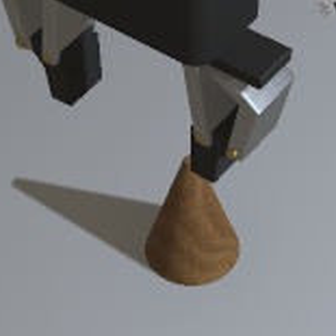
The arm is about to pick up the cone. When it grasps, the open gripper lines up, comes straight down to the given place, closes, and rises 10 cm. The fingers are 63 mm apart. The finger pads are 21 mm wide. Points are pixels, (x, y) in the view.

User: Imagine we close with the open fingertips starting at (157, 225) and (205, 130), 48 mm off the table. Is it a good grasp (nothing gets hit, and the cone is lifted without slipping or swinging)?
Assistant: Yes
